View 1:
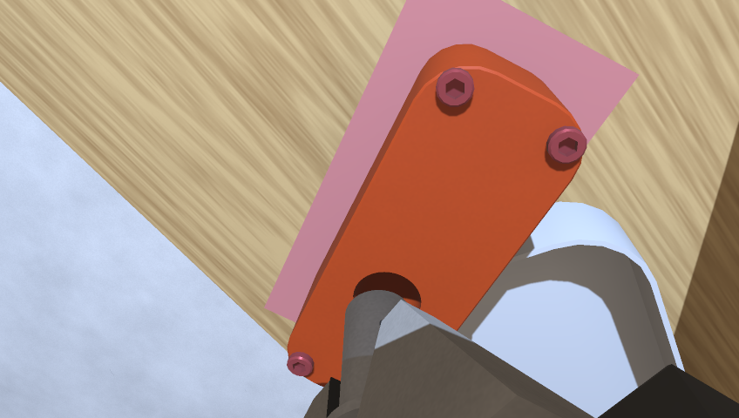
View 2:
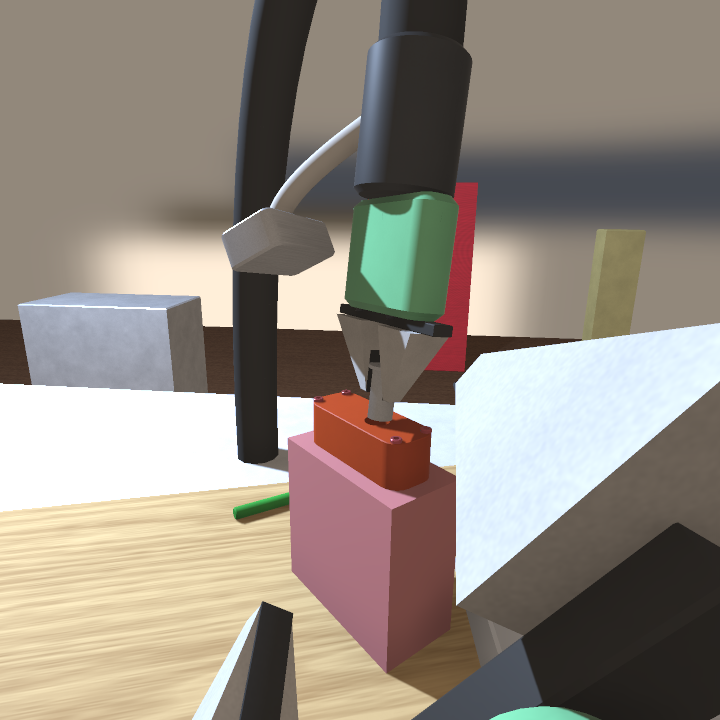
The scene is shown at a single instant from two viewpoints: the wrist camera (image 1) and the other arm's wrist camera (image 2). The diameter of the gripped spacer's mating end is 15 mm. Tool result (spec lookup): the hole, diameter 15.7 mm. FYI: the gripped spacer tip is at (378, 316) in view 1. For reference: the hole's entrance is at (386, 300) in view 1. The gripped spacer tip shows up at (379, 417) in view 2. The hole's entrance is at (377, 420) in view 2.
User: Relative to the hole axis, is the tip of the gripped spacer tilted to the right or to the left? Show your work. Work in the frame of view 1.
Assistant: Tip at (378, 316)
10 mm back along its center line: (379, 348)
If it were straight, that would be at (372, 347)
The difference has a component of 7.0 px to the right
At about 4.83 px/mm, that's 7.0 / 4.83 = 1.4 mm
Its tail end leans asin(1.4 / 10) = 8° that way, so its tip points to the left
Final answer: Left
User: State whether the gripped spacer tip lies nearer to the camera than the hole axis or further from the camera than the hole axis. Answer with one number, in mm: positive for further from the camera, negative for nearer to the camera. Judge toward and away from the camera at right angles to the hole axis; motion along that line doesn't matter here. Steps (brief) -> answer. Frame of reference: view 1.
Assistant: View 1: tip at (378, 316), hole at (386, 300)
View 2: tip at (379, 417), hole at (377, 420)
Let g be the gap along the axis, d the offset away from view 1's camera, and s the offset to the right in view 1
s ≈ -1.3 mm
In view 1 it looks 3.8 mm out along the axis: 0.61 g + 0.79 d + 0.01 s = 3.8
In view 2 it looks 1.7 mm out along the axis: 0.92 g - 0.21 d + 0.33 s = 1.7
Solving: g = 2.9 mm, d = 2.6 mm
Final answer: 2.6
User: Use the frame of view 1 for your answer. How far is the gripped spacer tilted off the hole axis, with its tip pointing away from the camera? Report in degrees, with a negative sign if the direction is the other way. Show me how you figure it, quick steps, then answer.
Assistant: If it were straight, the gripped spacer would be seen about 40° from end-on
It's seen about 42° from end-on
Its tail end leans 42 - 40 = 2° further from the camera, so its tip points nearer to the camera
Final answer: -2
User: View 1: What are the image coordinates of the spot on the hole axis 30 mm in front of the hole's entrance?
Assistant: (368, 407)
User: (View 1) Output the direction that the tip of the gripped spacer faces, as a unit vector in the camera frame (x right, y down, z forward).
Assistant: [0.00, -0.48, 0.88]
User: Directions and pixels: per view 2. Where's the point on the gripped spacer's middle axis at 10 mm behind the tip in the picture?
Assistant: (381, 401)
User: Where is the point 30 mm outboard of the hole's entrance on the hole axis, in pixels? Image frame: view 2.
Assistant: (378, 373)
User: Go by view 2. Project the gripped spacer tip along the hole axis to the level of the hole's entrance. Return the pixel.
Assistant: (379, 422)
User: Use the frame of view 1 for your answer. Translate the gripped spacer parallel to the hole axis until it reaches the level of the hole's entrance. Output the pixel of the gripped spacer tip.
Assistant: (379, 308)
